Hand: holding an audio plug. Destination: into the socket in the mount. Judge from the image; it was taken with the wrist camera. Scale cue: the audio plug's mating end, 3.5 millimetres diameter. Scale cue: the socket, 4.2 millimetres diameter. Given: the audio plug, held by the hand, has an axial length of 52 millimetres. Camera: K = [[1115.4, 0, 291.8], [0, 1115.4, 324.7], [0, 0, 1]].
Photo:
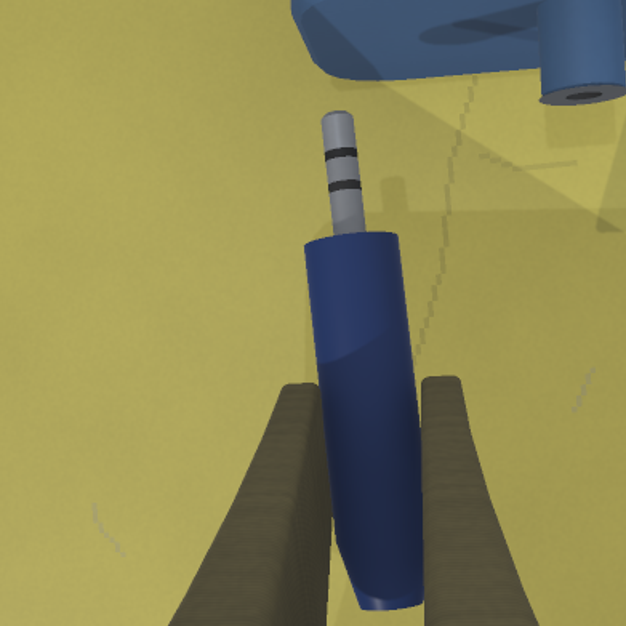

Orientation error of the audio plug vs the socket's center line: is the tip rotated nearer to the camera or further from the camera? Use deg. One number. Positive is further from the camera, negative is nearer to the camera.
4

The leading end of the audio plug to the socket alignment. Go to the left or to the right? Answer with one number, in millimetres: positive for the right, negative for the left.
27

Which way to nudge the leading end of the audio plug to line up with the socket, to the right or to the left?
right

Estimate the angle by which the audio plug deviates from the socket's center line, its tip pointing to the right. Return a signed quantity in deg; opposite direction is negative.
-4

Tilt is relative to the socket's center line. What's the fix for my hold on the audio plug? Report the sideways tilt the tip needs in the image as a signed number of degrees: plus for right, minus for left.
4°

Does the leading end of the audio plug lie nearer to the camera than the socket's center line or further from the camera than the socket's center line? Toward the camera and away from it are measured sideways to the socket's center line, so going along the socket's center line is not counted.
nearer

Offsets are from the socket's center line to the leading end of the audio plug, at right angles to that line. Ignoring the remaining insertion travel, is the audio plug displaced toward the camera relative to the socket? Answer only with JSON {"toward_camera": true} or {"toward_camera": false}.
{"toward_camera": true}
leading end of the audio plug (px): (336, 113)
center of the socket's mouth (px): (583, 95)
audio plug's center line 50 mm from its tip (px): (389, 583)
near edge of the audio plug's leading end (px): (334, 110)
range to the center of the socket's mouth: 13.6 cm
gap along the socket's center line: 2 mm
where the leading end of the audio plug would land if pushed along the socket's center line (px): (335, 92)
